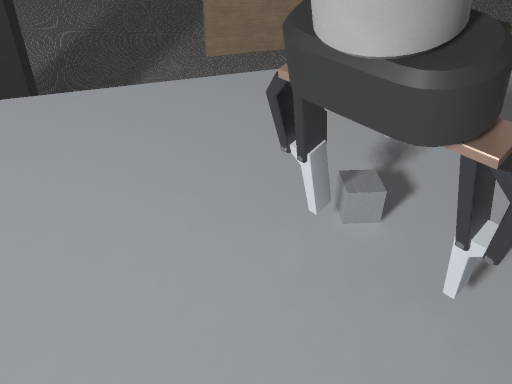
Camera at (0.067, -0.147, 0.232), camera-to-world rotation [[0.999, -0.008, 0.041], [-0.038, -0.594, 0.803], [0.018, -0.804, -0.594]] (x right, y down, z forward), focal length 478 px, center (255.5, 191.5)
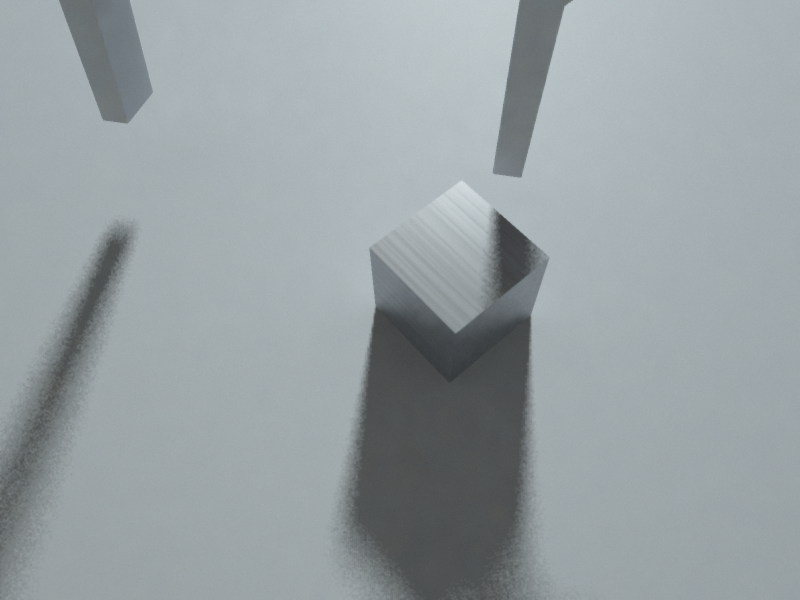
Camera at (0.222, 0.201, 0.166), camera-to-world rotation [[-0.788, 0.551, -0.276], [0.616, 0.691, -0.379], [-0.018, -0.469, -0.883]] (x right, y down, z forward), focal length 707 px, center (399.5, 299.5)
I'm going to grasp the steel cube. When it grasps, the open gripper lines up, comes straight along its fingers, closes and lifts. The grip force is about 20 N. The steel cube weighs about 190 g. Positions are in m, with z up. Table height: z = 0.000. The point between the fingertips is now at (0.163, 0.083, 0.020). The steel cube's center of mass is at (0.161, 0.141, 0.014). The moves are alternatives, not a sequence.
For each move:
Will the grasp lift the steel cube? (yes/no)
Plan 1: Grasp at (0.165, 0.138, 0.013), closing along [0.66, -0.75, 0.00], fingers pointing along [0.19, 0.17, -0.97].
yes
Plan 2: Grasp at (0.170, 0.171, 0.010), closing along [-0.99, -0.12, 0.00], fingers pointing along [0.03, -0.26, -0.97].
no
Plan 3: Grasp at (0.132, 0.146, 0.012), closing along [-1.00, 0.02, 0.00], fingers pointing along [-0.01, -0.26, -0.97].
yes
